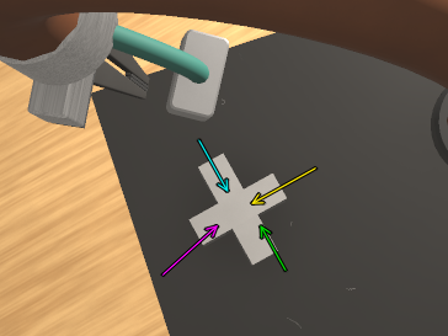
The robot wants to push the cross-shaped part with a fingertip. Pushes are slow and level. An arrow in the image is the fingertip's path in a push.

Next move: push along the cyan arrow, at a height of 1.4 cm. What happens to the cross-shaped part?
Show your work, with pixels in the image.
The push goes from [199, 140] to [227, 190].
In the image, it goes mostly down.
The center of mass is at [237, 210].
The push's line passes through the center of mass.
Pushing down, through the center of mass, slides it with almost no turn.
Answer: It slides along with almost no turn.
